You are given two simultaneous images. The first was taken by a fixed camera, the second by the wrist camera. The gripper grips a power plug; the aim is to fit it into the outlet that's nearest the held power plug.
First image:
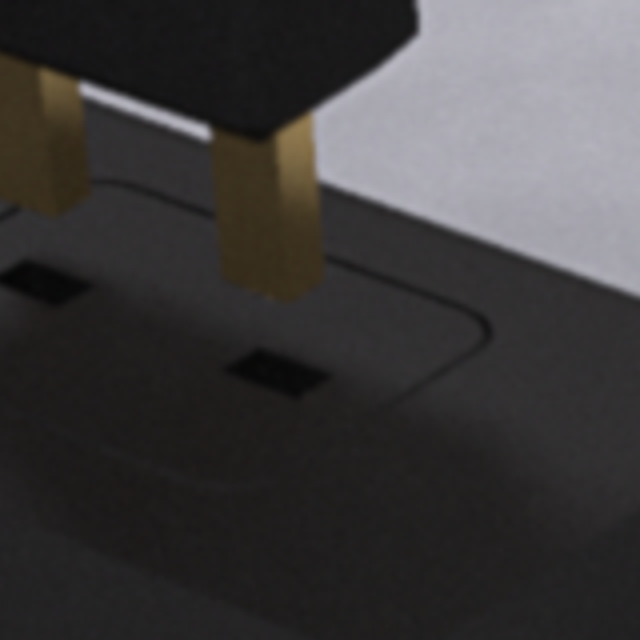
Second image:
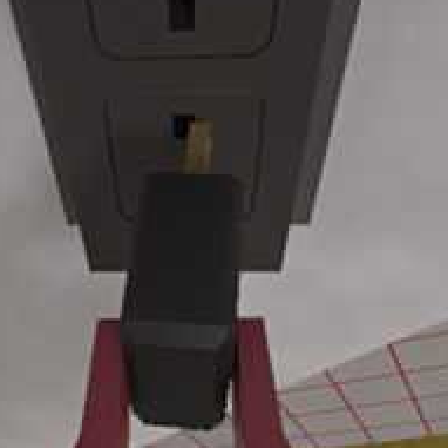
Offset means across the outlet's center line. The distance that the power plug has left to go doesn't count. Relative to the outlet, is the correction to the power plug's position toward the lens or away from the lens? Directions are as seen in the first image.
Toward the lens
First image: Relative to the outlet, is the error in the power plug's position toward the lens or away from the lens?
Away from the lens
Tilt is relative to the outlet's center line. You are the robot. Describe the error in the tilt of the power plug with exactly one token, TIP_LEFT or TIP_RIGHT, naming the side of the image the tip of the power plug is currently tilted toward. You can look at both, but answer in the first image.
TIP_RIGHT
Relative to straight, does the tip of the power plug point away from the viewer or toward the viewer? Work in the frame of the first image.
away
